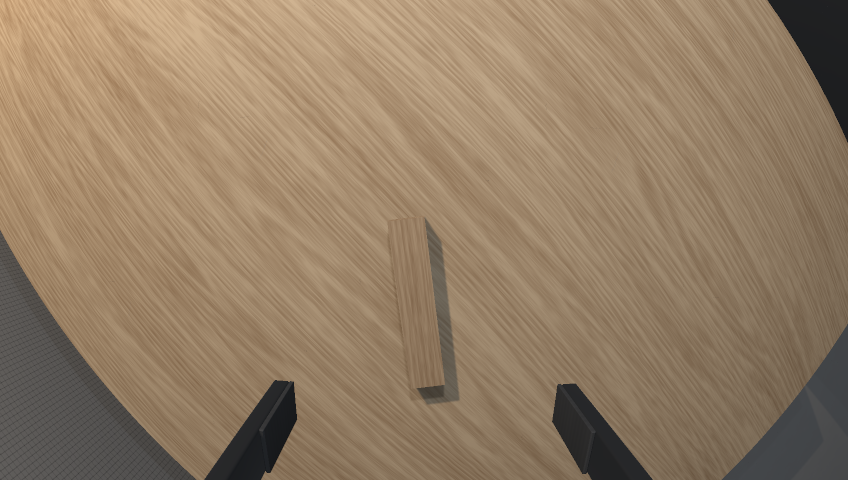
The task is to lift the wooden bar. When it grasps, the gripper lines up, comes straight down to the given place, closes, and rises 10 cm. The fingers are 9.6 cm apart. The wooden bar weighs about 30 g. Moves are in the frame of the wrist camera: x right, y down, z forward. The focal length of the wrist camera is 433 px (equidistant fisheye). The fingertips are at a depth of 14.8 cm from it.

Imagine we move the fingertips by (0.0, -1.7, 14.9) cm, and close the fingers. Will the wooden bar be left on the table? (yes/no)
yes

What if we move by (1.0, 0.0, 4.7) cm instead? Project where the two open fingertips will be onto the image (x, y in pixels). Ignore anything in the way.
(345, 366) and (546, 366)

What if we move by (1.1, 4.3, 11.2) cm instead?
(367, 401) and (517, 401)
